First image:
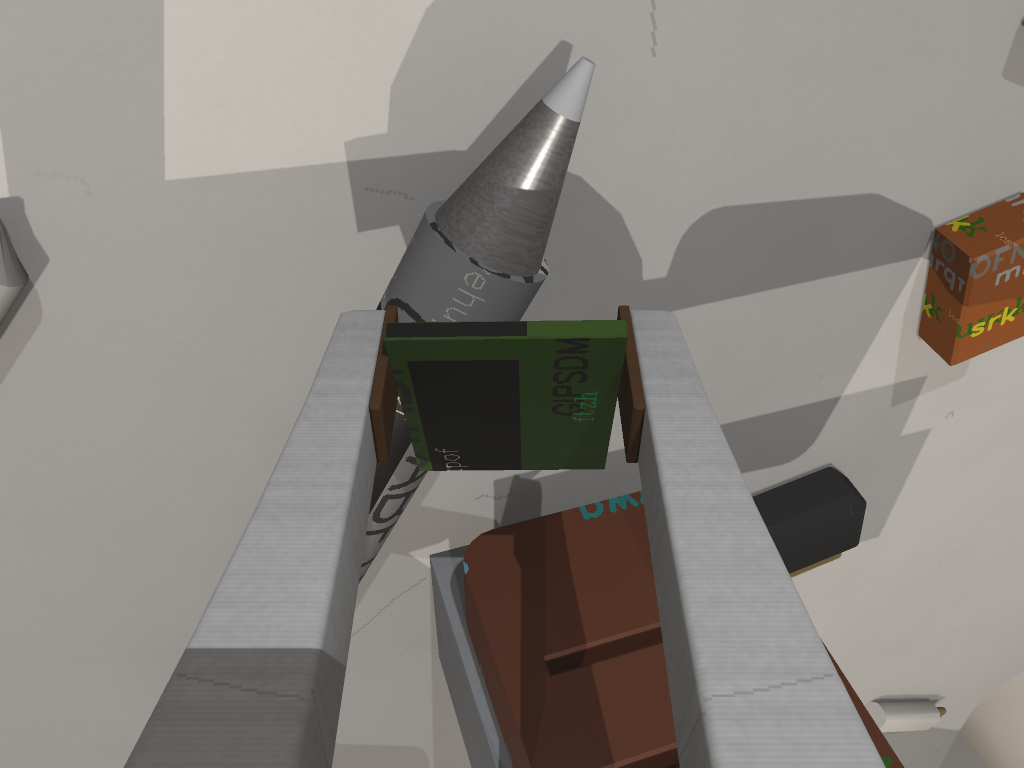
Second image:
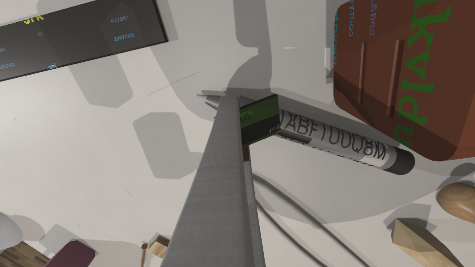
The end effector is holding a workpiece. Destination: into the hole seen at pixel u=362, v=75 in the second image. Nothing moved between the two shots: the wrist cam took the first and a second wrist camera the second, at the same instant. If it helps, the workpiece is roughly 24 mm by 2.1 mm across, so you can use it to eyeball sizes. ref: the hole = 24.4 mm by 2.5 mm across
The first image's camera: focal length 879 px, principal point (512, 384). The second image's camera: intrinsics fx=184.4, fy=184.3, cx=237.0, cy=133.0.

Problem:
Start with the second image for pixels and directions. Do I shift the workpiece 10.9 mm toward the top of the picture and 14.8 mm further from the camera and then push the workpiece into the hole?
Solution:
Not yet. That move goes the wrong way. Tilt the workpiece's back end 11 deg toward the top of the picture and 13 deg further from the camera, pivoting on its leading end. Turn it 18 deg anticlockwise, as seen from its back end. Move the workpiece 10.9 mm toward the top of the picture and 14.8 mm nearer to the camera. Then guide it straight in.
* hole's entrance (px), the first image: (624, 643)
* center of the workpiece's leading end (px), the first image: (511, 463)
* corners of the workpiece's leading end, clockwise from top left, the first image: (420, 456), (603, 455), (604, 469), (419, 471)
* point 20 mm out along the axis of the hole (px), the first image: (638, 566)
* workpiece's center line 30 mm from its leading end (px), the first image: (506, 339)
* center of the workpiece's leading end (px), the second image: (278, 114)
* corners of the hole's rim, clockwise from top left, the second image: (362, 43), (366, 43), (361, 104), (358, 103)
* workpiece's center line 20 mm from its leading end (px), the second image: (243, 128)
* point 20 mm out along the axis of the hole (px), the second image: (312, 84)
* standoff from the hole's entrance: 34.0 mm
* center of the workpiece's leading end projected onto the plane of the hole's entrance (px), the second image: (346, 102)
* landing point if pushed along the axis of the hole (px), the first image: (509, 607)
